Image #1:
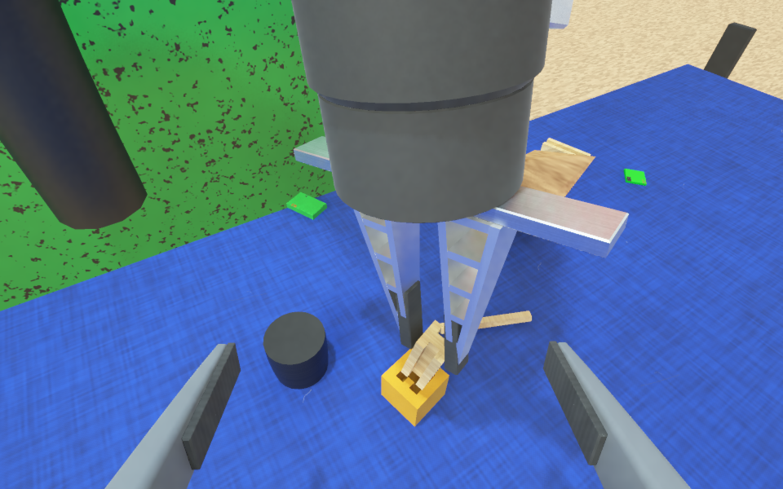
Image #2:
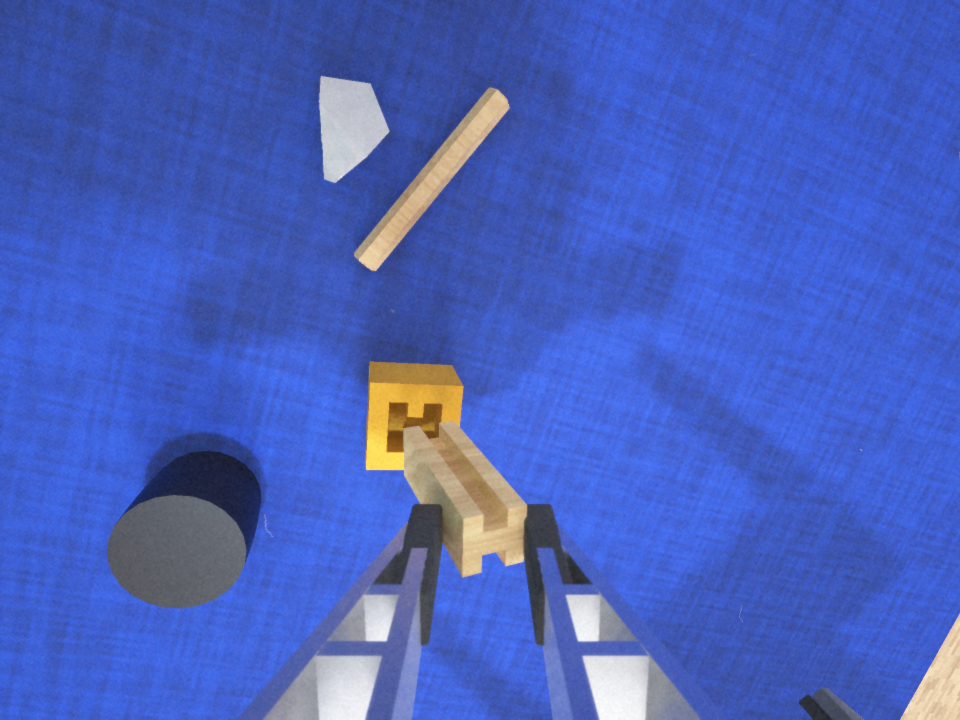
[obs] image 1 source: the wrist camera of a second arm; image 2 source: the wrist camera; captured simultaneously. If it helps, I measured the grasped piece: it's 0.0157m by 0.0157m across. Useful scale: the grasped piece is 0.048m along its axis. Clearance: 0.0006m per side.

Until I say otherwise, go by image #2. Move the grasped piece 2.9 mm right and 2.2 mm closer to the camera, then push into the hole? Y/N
No. That move goes the wrong way. Swing the grasped piece's rear end 10.8° left and 6.9° closer to the camera, pivoting on its tip. Roll it 5.2° clockwise, as seen from its rear end. Move the grasped piece 2.9 mm left and 2.2 mm closer to the camera. Then slide it straight in.
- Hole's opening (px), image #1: (415, 375)
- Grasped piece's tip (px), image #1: (419, 370)
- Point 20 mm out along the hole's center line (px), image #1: (417, 359)
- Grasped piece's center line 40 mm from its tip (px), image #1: (434, 347)
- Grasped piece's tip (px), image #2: (429, 448)
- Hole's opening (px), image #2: (414, 428)
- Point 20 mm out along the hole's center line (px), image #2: (420, 453)
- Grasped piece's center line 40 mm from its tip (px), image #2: (480, 521)
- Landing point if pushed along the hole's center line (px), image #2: (424, 432)
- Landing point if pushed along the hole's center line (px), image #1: (418, 380)
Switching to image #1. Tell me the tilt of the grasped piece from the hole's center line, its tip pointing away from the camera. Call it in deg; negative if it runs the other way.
9.9
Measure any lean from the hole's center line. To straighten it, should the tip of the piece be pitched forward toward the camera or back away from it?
The tip should be pitched forward toward the camera.
